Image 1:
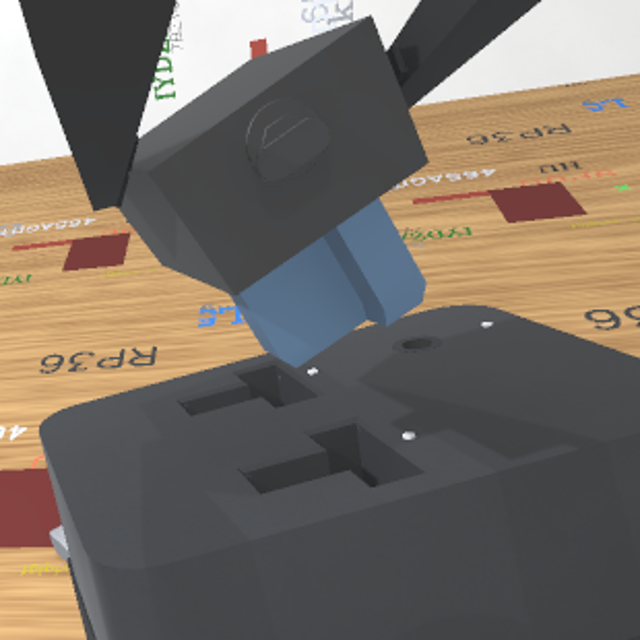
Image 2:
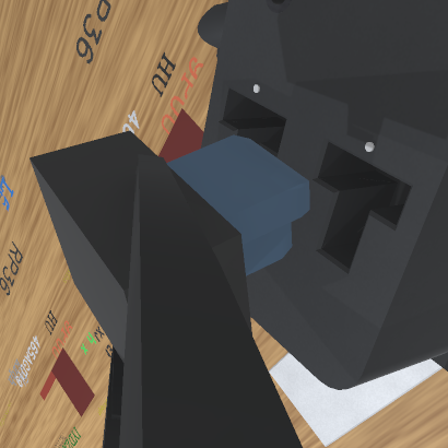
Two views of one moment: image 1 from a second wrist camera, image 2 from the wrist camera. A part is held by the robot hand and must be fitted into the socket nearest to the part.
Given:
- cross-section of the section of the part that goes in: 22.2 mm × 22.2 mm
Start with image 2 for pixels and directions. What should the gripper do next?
Tilt the part's rear end 15° toward the top of the picture and 15° nearer to the camera, pivoting on its tip. Shift the part 5 mm toward the bottom of the picture and 3 mm further from the camera. Then slide it straight in.
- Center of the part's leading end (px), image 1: (339, 329)
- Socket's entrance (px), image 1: (321, 461)
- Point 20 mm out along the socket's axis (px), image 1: (305, 349)
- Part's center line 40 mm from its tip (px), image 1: (209, 112)
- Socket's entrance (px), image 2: (347, 213)
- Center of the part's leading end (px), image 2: (280, 200)
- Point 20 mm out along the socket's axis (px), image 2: (279, 224)
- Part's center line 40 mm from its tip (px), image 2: (97, 284)
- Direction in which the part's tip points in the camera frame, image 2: [0.88, -0.41, 0.23]
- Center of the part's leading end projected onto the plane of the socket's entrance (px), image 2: (357, 189)
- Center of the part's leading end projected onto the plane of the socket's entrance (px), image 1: (355, 452)
